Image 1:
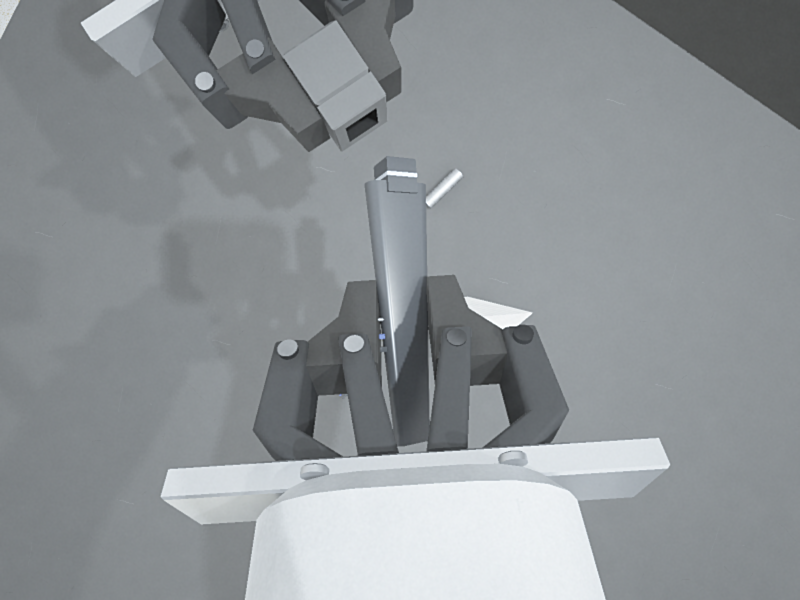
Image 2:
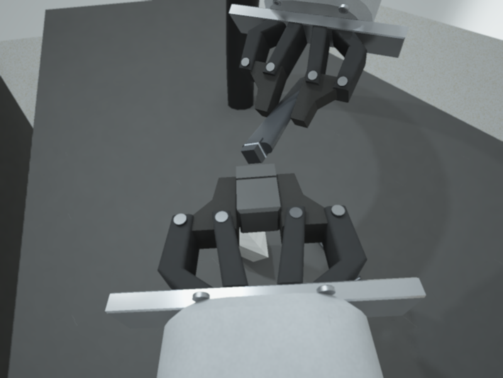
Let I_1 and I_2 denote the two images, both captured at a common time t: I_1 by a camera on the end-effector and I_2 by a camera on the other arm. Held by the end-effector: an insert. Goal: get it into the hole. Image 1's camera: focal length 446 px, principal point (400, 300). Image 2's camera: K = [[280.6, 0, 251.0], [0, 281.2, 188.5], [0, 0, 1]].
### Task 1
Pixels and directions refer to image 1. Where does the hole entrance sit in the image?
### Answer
(362, 125)
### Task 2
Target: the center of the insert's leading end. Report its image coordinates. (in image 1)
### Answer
(394, 162)
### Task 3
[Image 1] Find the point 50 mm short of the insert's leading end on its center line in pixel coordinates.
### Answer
(406, 347)
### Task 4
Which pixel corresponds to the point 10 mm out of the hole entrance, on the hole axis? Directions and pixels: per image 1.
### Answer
(383, 156)
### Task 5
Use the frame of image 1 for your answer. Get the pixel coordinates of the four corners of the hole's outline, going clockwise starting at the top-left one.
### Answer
(345, 128), (376, 107), (378, 122), (349, 142)
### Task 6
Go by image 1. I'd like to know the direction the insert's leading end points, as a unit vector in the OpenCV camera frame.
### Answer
[-0.07, -1.00, 0.02]
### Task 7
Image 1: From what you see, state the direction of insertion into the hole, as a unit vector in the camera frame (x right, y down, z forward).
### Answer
[-0.56, -0.83, 0.01]
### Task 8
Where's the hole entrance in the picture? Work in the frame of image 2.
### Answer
(255, 177)
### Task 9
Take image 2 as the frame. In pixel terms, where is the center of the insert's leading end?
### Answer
(251, 157)
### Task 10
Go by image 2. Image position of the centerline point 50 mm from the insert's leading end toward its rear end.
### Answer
(290, 101)
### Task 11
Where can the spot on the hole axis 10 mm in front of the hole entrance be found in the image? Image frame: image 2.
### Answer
(254, 161)
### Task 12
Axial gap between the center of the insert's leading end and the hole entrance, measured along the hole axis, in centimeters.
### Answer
1.31 cm
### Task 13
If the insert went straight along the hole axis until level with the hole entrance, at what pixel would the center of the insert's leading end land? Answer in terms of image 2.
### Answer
(252, 177)
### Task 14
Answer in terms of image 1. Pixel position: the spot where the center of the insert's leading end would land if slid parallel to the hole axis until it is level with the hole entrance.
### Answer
(367, 122)
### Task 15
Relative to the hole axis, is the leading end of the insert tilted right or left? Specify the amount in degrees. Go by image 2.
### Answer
left, 30.2°
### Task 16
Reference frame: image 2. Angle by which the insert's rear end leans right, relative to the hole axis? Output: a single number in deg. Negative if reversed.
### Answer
30.2
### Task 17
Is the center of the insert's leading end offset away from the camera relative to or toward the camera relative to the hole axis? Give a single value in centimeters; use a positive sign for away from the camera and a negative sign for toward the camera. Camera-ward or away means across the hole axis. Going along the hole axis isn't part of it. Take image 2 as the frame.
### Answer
0.00
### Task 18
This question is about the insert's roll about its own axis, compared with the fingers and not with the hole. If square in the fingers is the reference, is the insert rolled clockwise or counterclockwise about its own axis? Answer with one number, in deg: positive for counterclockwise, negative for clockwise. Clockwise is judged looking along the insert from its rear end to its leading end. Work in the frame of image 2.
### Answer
-26.9
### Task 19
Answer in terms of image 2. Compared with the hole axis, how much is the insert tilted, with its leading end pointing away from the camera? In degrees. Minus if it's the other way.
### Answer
0.1
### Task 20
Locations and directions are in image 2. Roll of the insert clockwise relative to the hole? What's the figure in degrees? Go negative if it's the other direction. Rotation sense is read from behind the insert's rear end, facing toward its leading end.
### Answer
26.9
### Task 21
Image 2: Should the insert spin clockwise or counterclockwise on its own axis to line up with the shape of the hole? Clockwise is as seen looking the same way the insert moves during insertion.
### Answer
counterclockwise
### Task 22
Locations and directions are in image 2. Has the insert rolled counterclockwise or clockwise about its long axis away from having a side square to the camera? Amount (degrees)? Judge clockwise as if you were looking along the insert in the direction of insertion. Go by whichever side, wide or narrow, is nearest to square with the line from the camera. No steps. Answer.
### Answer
counterclockwise, 35.5°
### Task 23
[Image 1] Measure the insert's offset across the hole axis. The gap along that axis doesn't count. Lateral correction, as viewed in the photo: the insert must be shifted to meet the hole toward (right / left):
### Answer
Left
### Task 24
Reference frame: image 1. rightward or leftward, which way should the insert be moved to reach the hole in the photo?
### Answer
leftward
